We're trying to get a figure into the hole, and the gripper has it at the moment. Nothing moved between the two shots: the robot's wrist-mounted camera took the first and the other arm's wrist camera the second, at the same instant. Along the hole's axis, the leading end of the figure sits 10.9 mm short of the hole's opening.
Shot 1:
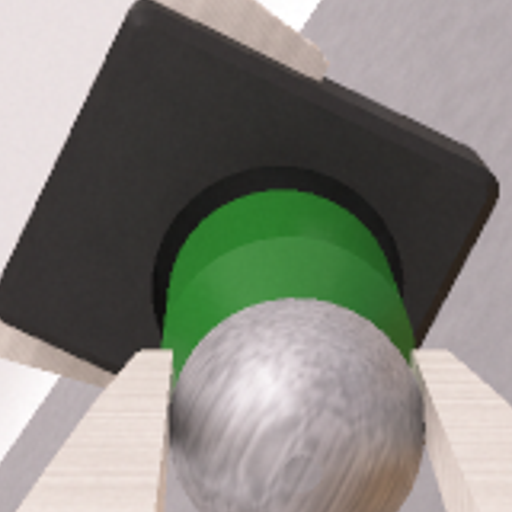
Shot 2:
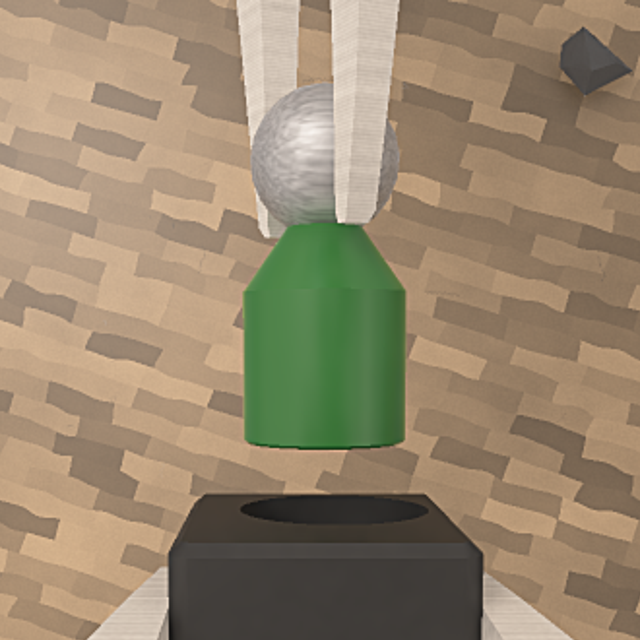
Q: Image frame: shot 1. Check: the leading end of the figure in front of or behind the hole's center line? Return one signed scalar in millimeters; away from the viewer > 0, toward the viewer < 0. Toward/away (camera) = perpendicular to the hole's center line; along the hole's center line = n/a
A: -2

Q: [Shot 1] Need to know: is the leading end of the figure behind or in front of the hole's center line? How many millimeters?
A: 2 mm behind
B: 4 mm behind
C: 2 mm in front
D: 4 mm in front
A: C

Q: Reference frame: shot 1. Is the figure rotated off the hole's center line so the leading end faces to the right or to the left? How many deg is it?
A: 0.1 degrees right
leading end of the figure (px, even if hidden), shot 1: x=280, y=299
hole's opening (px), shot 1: x=277, y=289
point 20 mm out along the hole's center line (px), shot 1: x=283, y=337
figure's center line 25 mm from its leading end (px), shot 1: x=288, y=365
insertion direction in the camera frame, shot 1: [0.01, -0.19, 0.98]
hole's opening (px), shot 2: x=333, y=508
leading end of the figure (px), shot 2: x=324, y=441
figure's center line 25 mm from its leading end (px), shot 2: x=324, y=283
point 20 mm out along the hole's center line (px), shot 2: x=334, y=384
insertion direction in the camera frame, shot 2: [0.00, 0.99, 0.12]
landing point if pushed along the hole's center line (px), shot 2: x=323, y=509
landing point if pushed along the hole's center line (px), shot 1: x=277, y=274
